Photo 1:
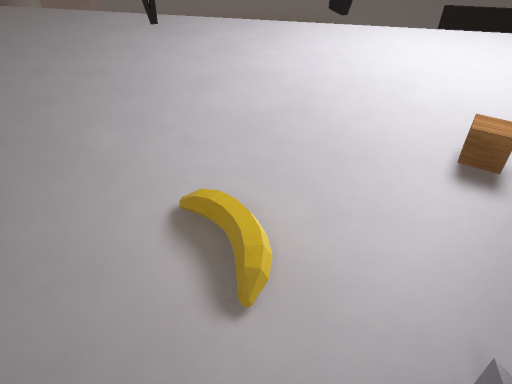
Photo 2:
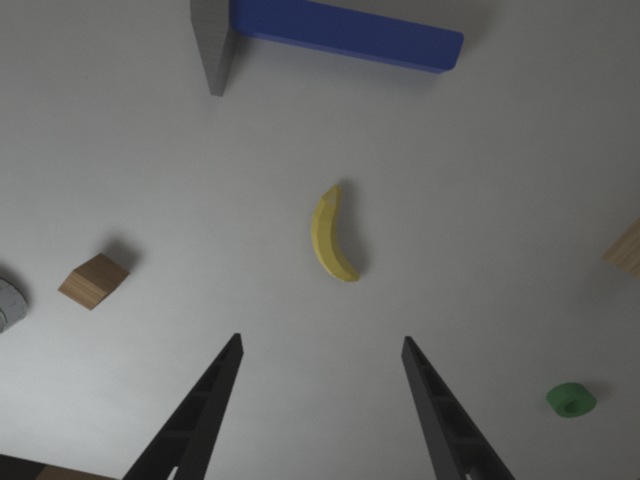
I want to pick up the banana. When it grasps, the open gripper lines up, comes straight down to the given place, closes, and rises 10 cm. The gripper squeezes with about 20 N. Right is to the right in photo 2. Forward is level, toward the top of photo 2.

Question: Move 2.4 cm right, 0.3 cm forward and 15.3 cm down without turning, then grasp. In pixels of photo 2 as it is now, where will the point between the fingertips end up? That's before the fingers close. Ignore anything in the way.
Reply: (346, 229)

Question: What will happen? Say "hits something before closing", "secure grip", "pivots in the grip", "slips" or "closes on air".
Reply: secure grip
